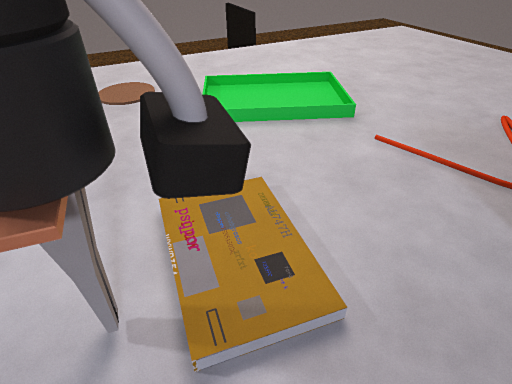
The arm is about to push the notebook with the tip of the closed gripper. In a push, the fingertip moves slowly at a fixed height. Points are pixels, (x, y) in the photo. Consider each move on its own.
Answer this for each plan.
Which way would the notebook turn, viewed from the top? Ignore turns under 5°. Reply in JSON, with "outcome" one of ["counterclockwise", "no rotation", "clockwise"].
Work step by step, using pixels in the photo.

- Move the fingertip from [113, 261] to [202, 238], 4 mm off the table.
Center of mass: [236, 249]
Looking along the push, its line passes 23 mm left of the center of mass.
Pushing on the left turns it clockwise.
Answer: {"outcome": "clockwise"}

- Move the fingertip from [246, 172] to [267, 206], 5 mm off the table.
Center of mass: [236, 249]
Looking along the push, its line passes 41 mm left of the center of mass.
Pushing on the left turns it clockwise.
Answer: {"outcome": "clockwise"}

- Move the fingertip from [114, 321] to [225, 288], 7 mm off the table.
Center of mass: [236, 249]
Looking along the push, its line passes 33 mm right of the center of mass.
Pushing on the right turns it counterclockwise.
Answer: {"outcome": "counterclockwise"}

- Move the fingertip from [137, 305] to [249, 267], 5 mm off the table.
Center of mass: [236, 249]
Looking along the push, its line passes 19 mm right of the center of mass.
Pushing on the right turns it counterclockwise.
Answer: {"outcome": "counterclockwise"}

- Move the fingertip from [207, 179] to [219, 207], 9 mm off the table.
Center of mass: [236, 249]
The line of the push goes through the center of mass.
That leaves almost no lever to turn it.
Answer: {"outcome": "no rotation"}

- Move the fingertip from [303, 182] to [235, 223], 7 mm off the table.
Center of mass: [236, 249]
Looking along the push, its line passes 23 mm right of the center of mass.
Pushing on the right turns it counterclockwise.
Answer: {"outcome": "counterclockwise"}
